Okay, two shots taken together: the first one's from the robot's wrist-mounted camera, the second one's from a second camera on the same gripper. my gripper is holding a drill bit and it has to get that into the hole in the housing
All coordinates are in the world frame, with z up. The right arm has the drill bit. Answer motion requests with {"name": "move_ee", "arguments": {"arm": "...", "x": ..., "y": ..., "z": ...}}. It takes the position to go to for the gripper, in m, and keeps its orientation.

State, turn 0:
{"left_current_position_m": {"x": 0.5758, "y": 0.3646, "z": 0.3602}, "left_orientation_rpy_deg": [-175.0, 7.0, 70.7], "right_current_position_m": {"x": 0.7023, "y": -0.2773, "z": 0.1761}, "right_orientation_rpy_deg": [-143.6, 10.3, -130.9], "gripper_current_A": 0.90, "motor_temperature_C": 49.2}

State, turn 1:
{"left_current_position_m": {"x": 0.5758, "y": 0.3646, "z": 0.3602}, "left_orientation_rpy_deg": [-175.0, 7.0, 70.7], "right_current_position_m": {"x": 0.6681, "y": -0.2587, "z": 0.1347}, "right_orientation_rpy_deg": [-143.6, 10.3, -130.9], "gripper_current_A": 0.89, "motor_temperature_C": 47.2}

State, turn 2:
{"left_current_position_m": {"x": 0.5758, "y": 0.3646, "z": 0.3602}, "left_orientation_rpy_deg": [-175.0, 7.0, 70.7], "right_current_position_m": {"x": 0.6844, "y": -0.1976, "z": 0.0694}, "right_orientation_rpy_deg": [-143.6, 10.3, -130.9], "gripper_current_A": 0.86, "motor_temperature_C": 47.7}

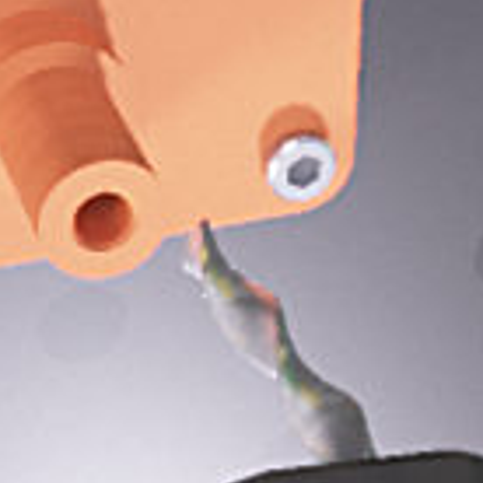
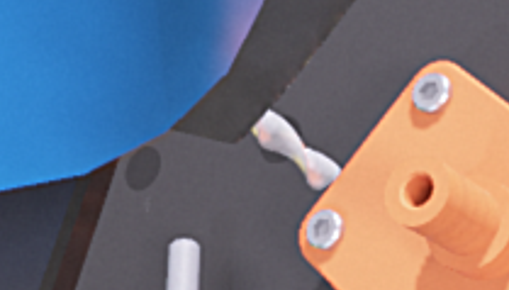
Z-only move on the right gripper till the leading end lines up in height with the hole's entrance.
{"name": "move_ee", "arguments": {"arm": "right", "x": 0.6844, "y": -0.1976, "z": 0.0573}}
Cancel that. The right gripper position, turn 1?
{"x": 0.6681, "y": -0.2587, "z": 0.1347}
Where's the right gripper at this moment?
{"x": 0.6844, "y": -0.1976, "z": 0.0694}
